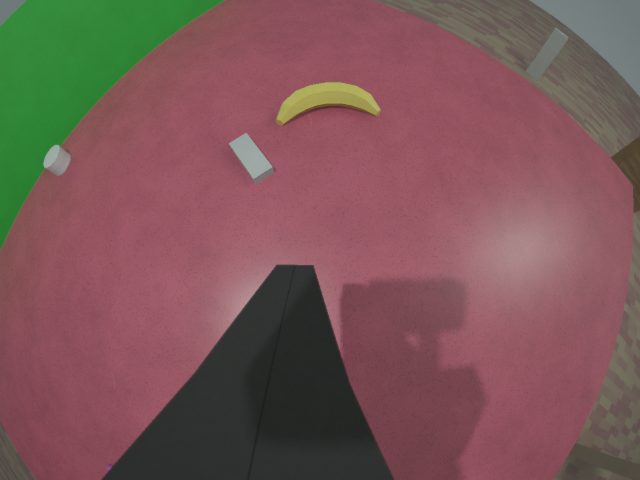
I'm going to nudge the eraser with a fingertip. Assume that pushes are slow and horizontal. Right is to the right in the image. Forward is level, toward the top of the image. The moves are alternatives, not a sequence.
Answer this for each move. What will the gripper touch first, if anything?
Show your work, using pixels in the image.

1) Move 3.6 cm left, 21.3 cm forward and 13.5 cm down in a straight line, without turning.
Path of the gripper's tip: [296, 281] to [280, 109]
Height above the table: 14.7 cm to 1.1 cm
After 24.6 cm, a finger hits the banana at [285, 113].
Answer: The banana

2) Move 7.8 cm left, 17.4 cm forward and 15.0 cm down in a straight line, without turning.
Path of the gripper's tip: [296, 281] to [244, 144]
Height above the table: 14.7 cm to -0.3 cm
After 21.1 cm, a finger hits the eraser at [246, 157].
Answer: The eraser
